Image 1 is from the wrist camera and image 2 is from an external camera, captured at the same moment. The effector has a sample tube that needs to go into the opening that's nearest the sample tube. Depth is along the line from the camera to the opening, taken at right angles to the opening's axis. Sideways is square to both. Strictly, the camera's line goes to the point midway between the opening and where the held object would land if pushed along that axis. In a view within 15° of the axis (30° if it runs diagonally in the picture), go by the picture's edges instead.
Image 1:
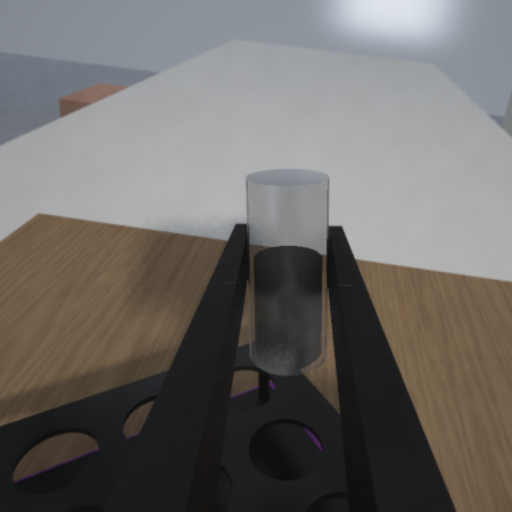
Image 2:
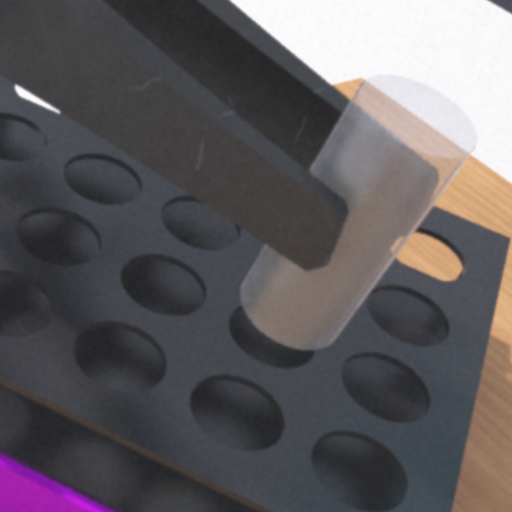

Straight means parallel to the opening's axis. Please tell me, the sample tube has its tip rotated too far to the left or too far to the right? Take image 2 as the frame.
Too far to the left.

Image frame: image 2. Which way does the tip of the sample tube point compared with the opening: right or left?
Left

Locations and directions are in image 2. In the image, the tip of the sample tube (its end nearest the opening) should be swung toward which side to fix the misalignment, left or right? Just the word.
right
